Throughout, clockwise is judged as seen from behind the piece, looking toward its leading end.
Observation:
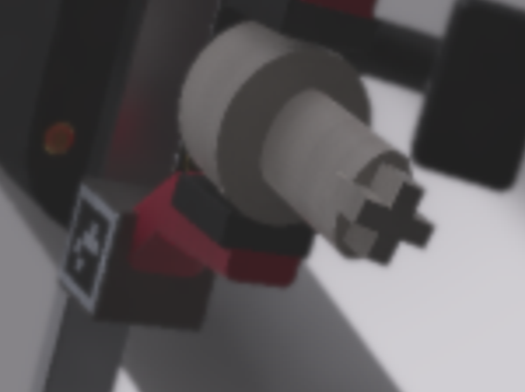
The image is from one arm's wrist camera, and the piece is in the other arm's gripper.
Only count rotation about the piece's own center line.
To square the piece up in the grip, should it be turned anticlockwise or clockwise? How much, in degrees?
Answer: 10 degrees clockwise

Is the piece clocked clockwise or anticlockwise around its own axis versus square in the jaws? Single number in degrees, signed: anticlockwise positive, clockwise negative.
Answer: 10
